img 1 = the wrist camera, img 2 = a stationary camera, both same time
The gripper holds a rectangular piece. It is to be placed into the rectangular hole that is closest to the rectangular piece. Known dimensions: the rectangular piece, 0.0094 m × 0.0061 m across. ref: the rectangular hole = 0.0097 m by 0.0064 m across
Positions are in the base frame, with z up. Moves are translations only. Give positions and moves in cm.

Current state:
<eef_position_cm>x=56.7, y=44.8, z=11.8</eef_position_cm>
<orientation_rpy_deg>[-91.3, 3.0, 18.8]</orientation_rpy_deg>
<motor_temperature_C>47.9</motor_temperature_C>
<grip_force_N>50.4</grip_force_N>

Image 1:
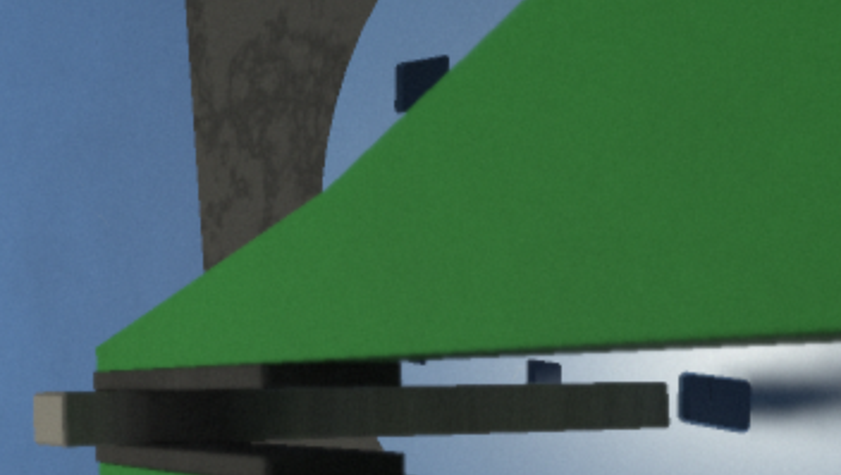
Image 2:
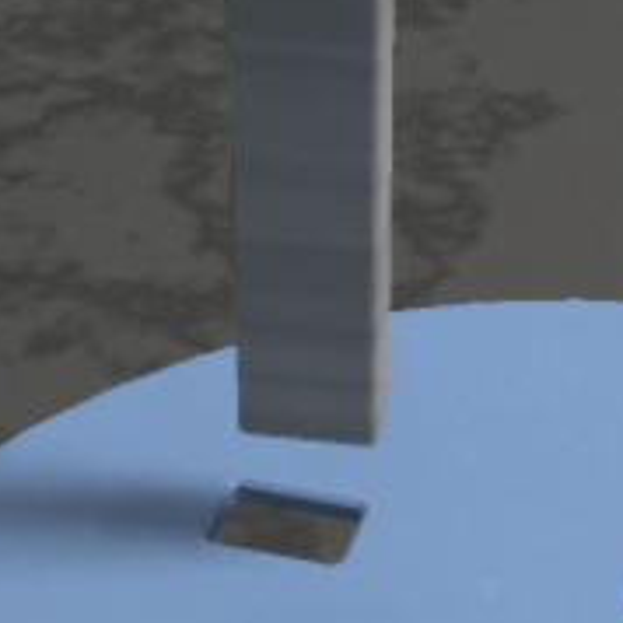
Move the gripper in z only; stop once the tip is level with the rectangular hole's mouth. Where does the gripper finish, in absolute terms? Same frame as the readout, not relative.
x=56.7, y=44.8, z=10.8
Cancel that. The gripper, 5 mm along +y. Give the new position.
x=56.7, y=45.3, z=11.8
